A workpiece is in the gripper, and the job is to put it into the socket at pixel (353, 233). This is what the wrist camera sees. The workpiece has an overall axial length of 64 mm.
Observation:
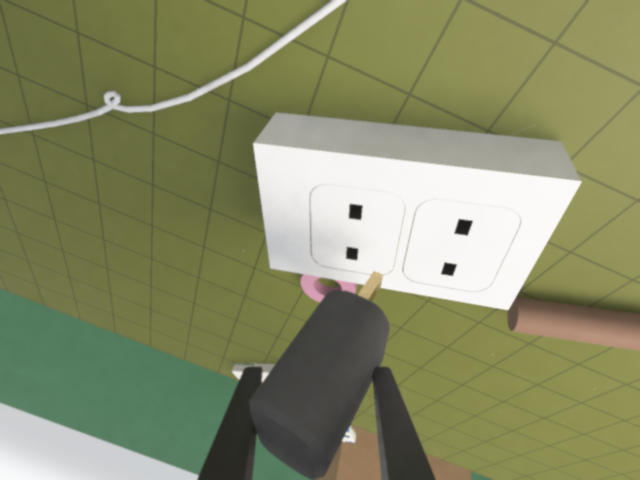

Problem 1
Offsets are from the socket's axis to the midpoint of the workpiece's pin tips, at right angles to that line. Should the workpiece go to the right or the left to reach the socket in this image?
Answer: The left

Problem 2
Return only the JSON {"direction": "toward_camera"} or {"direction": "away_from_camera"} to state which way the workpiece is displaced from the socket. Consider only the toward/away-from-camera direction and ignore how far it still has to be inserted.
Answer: {"direction": "away_from_camera"}

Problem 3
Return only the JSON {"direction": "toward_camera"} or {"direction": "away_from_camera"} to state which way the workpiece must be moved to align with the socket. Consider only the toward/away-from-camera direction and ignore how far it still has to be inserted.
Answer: {"direction": "toward_camera"}

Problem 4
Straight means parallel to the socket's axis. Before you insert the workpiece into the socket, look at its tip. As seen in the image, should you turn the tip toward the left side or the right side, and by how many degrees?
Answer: The left side, 17 degrees

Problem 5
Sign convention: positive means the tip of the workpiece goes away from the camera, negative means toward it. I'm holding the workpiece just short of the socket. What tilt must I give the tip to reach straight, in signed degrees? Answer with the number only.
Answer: 2

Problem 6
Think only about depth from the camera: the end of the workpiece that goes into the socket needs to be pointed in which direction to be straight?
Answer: Away from the camera
